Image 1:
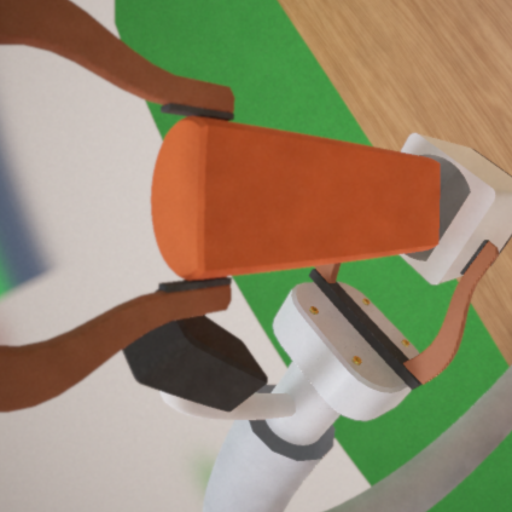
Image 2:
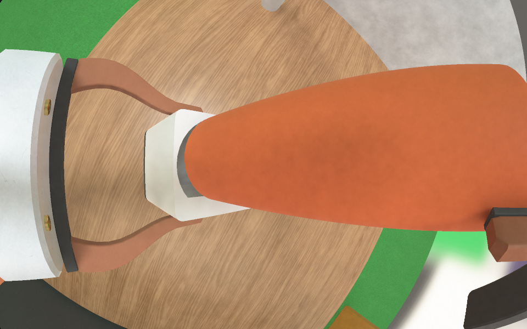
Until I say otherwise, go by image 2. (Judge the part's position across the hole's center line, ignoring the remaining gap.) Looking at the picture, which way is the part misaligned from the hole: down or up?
Up
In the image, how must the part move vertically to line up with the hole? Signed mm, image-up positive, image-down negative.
-3.2 mm
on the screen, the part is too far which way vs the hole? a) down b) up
b
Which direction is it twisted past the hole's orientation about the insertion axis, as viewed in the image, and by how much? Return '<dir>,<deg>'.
counterclockwise,34.4
